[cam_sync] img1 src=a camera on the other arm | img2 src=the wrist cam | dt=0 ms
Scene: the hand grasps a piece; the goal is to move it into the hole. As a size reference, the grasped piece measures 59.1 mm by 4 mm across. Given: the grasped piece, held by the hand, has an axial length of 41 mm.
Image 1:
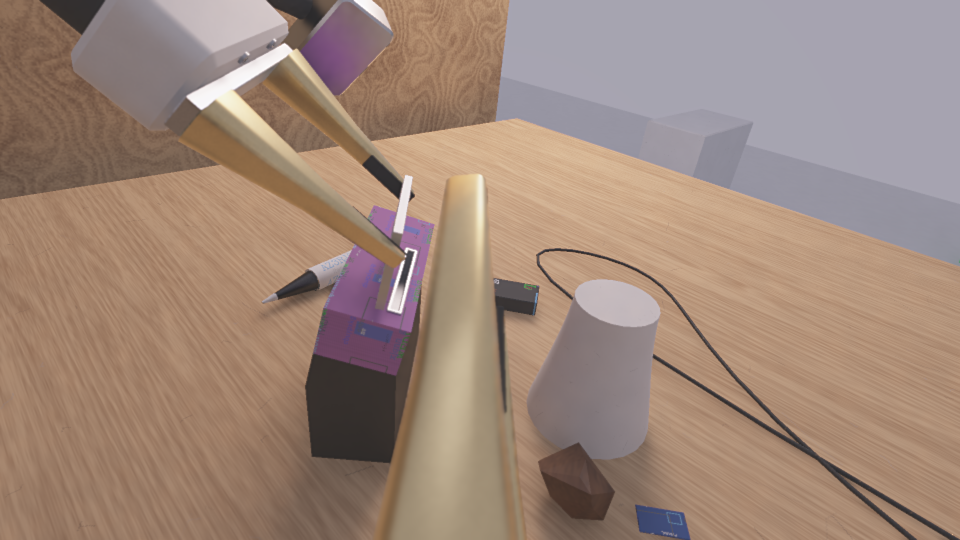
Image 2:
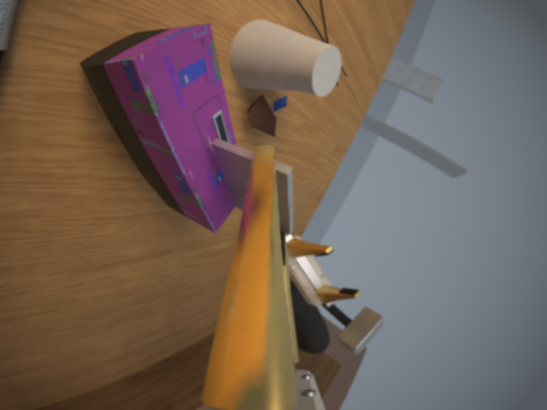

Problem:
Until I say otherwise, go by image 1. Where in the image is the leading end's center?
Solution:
[386, 273]
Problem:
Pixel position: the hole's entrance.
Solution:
[403, 277]
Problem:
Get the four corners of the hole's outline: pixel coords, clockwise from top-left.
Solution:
[407, 249], [415, 251], [399, 311], [390, 308]
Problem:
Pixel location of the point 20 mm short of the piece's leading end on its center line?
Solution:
[394, 239]
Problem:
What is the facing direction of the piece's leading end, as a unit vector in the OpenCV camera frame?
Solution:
[-0.29, 0.80, 0.52]
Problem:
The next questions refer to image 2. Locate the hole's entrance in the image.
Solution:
[229, 159]
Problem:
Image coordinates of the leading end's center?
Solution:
[227, 178]
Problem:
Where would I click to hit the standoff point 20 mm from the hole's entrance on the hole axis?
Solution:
[259, 169]
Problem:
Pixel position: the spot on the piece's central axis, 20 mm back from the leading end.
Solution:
[256, 191]
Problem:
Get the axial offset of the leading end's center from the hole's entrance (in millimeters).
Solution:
3.0
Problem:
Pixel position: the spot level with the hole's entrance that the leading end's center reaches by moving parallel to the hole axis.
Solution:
[223, 176]
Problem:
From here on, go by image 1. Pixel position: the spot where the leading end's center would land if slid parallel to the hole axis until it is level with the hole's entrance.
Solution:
[385, 278]
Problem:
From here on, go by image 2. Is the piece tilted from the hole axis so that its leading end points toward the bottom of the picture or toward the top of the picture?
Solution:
up
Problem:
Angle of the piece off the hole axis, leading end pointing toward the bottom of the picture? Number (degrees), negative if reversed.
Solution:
-3
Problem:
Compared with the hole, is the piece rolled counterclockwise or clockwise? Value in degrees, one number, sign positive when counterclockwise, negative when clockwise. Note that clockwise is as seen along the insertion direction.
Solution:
+4
